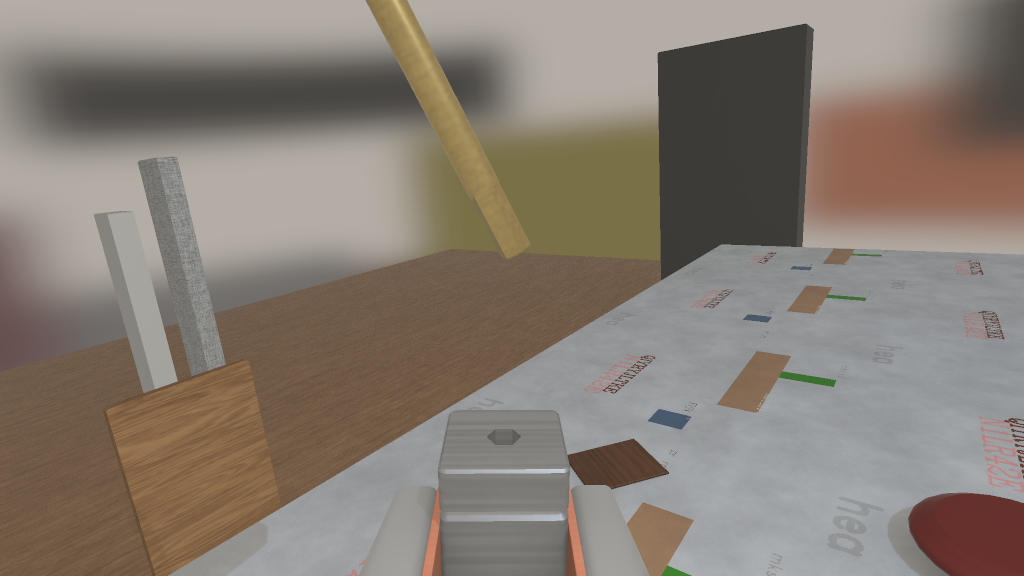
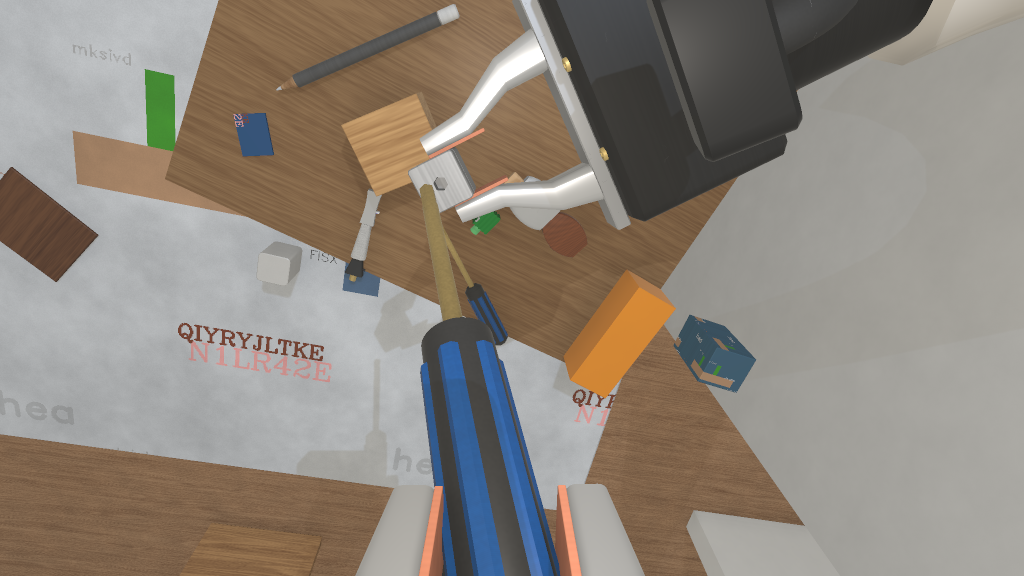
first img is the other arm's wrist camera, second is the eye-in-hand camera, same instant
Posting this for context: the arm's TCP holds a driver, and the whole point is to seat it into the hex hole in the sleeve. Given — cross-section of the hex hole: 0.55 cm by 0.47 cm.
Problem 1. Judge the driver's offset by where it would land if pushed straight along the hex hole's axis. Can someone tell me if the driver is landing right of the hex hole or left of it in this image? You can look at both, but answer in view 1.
It's landing right of it.
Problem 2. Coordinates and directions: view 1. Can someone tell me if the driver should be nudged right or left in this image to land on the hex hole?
It should be nudged left.
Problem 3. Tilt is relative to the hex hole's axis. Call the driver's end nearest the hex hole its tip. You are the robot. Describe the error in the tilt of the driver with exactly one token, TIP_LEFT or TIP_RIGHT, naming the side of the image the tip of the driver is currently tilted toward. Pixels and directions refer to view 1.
TIP_RIGHT
